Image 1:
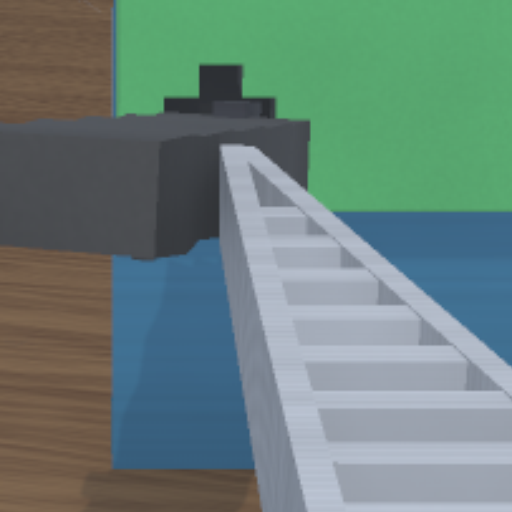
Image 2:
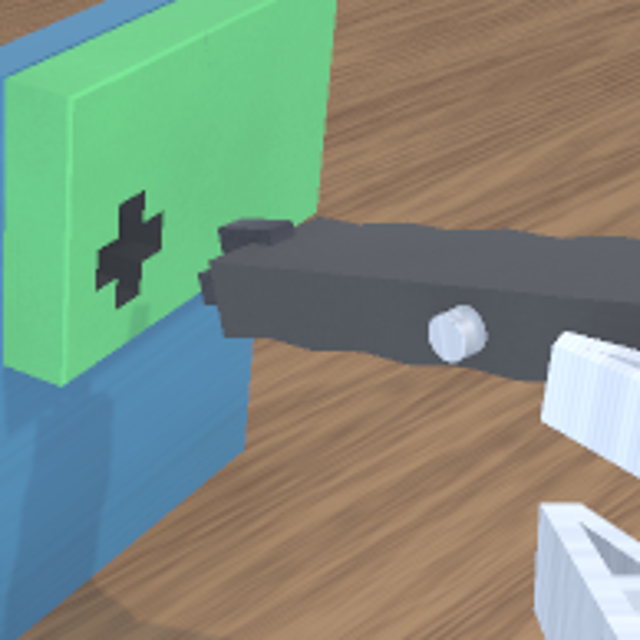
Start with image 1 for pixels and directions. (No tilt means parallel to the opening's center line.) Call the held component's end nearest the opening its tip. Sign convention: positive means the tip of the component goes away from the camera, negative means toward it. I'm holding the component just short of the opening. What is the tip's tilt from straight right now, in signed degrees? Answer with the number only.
23.0
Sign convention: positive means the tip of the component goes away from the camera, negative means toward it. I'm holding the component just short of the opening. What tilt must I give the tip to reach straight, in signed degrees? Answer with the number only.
-23.0
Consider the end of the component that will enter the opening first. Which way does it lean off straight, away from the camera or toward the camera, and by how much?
Away from the camera, 23.0°
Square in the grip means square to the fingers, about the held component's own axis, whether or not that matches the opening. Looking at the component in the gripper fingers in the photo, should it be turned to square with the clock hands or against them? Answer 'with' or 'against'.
against
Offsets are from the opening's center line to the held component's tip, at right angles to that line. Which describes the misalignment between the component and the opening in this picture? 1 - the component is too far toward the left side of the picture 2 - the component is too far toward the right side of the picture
2
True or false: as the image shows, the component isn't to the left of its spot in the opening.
True
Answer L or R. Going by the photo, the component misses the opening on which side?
R
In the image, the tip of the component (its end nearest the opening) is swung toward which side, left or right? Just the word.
right
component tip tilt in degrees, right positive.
11.9
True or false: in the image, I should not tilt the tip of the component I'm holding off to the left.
False
